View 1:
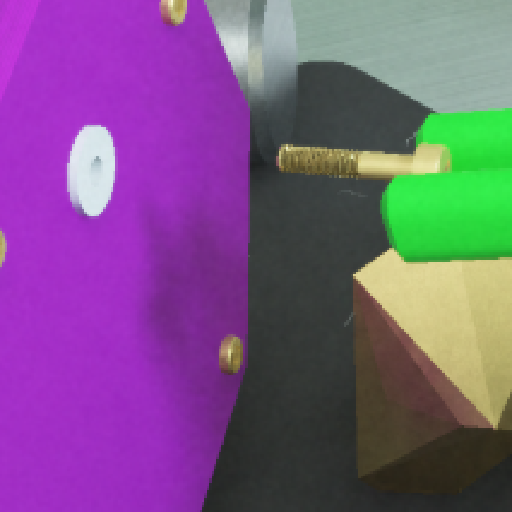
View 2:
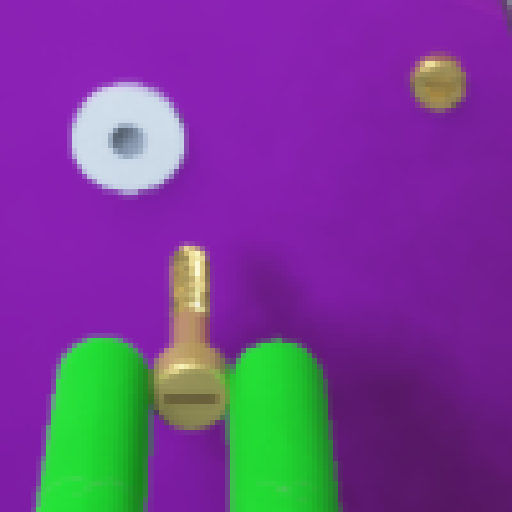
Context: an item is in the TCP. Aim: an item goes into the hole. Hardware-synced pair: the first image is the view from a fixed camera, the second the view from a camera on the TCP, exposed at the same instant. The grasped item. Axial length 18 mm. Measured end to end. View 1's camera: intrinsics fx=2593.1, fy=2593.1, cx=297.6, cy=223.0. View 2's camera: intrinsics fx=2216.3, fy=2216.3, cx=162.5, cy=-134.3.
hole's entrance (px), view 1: [96, 171]
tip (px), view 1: [282, 158]
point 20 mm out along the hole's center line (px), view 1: [268, 186]
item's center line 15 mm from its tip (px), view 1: [416, 169]
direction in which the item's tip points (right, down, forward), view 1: [-0.94, -0.09, 0.32]
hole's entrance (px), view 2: [128, 141]
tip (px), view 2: [189, 261]
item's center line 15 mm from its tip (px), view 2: [190, 373]
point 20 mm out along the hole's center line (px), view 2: [118, 263]
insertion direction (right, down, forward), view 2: [0.02, -0.36, 0.93]
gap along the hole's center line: 0.0195 m
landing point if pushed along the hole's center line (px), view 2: [192, 142]
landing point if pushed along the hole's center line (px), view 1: [116, 144]

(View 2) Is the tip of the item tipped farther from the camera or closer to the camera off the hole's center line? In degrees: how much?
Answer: closer, 1°

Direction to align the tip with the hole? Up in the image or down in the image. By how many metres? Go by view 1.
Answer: down, 0.0031 m

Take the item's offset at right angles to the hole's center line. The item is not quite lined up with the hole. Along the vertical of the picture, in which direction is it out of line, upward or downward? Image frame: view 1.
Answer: Upward
